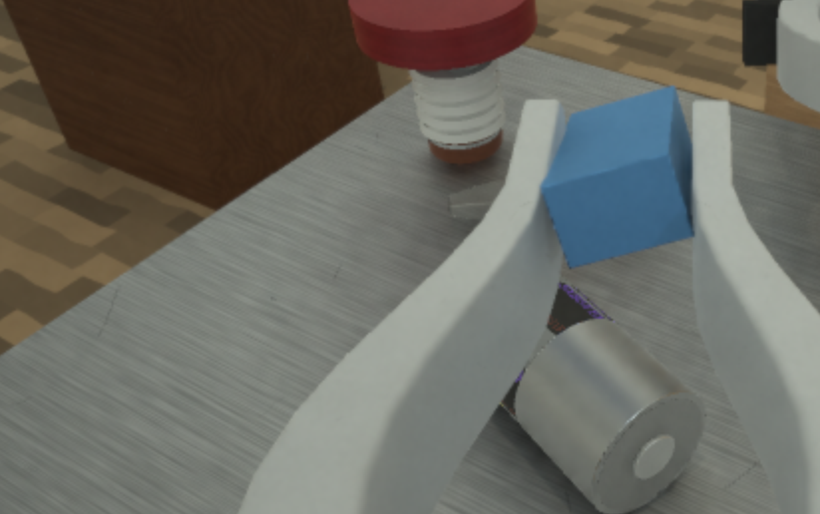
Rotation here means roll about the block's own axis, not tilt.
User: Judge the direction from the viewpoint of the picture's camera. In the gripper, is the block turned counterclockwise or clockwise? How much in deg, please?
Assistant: counterclockwise, 15.9 deg
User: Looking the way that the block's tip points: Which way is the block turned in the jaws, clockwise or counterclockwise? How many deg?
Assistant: counterclockwise, 15.9 deg
